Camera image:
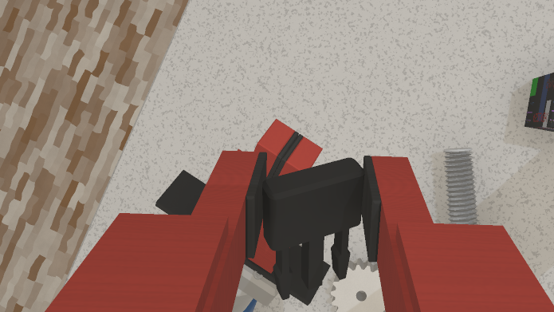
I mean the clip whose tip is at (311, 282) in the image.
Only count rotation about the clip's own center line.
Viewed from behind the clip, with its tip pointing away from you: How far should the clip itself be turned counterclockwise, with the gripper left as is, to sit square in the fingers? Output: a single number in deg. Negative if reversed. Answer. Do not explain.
-26
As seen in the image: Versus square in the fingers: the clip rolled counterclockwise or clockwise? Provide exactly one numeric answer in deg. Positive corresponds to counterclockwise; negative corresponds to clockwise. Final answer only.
26
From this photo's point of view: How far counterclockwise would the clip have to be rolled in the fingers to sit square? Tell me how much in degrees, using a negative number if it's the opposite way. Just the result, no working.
-26
